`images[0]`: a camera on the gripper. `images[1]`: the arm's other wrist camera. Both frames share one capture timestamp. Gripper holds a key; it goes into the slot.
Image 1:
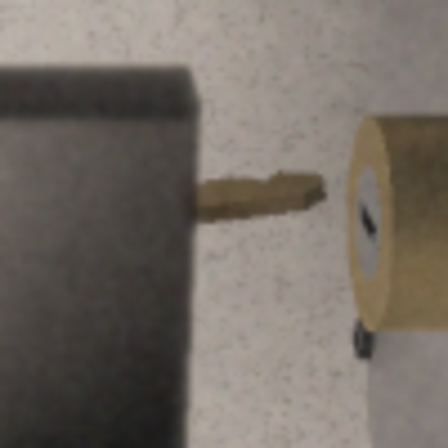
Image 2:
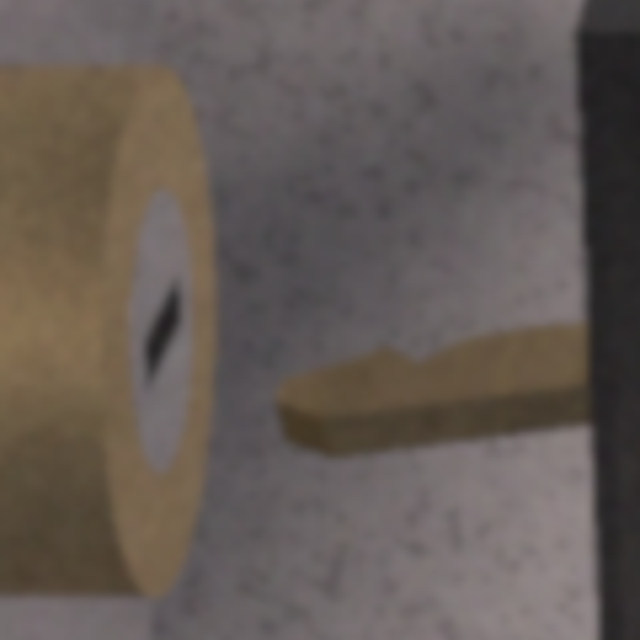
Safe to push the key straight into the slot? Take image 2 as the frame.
Not yet. Swing the key's tail end 7° toward the bottom of the picture and 3° further from the camera, pivoting on its tip. Shift the key 4.0 mm toward the top of the picture and 2.4 mm nearer to the camera. Then push it straight in.

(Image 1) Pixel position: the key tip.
[324, 186]

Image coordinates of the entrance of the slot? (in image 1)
[368, 222]

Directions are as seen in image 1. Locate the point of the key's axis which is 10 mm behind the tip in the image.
[242, 196]

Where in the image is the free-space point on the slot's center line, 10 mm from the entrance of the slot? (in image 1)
[287, 222]

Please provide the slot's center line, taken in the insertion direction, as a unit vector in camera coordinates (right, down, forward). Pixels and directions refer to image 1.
[1.00, 0.00, 0.00]

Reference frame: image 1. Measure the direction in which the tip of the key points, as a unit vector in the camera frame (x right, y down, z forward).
[0.99, -0.13, -0.05]

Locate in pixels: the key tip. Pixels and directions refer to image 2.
[283, 410]

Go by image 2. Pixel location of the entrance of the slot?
[162, 330]

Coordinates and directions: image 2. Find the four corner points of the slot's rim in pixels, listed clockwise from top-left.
[177, 272], [181, 320], [146, 391], [142, 341]

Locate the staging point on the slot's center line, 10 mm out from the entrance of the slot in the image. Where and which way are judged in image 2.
[361, 330]

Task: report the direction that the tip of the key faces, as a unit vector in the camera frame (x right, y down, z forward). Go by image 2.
[-0.99, 0.13, 0.05]

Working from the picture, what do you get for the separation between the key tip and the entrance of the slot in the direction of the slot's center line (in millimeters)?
5.7

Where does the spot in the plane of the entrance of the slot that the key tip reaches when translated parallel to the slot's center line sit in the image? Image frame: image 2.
[171, 410]

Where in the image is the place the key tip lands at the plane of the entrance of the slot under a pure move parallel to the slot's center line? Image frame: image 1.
[370, 186]

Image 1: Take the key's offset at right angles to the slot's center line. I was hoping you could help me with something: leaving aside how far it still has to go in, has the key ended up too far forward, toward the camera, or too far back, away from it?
forward

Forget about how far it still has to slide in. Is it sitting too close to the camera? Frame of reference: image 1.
Yes
